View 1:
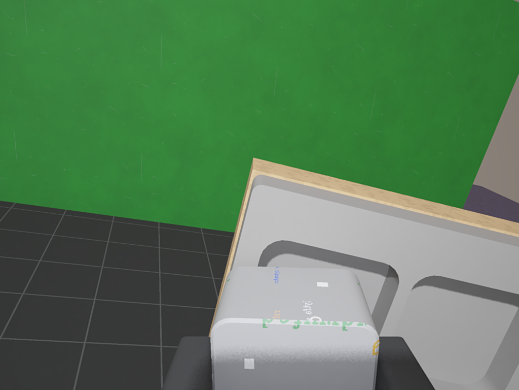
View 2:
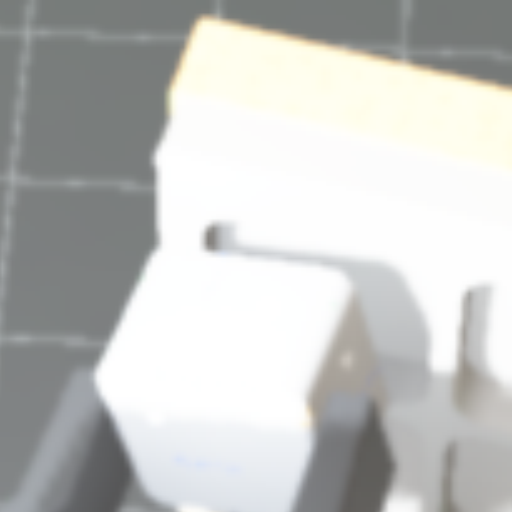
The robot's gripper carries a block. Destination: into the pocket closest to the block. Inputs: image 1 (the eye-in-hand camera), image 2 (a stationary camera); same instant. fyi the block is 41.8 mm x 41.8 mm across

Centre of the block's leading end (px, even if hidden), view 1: [291, 324]
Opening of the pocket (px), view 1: [316, 313]
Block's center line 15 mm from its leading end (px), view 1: [291, 354]
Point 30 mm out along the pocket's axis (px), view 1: [330, 378]
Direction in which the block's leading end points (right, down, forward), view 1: [0.06, -0.28, 0.96]
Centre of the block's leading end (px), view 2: [274, 330]
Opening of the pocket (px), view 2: [317, 314]
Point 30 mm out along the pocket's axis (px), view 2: [274, 438]
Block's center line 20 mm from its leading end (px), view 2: [238, 410]
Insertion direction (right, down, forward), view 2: [0.25, -0.84, 0.48]
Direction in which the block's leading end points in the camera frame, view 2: [0.31, -0.82, 0.47]
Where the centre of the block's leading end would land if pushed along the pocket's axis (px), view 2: [278, 318]
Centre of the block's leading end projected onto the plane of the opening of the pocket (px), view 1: [290, 319]
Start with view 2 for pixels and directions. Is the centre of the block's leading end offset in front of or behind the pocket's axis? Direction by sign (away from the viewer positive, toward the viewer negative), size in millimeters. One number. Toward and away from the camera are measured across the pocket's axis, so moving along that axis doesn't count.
6
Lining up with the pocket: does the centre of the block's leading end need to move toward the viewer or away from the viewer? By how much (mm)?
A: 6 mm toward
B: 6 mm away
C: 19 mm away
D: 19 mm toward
A
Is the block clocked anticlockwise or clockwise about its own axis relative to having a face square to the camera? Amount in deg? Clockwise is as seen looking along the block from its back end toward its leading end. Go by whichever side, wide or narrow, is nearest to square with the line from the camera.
Anticlockwise, 27.7°
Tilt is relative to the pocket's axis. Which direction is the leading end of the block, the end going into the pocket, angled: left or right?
right
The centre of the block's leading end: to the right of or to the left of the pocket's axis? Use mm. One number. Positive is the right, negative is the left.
-7
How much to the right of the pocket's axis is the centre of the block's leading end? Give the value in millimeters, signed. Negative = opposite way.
-7
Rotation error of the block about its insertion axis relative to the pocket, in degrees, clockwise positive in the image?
-14.1
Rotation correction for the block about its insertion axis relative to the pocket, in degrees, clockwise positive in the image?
+14.1
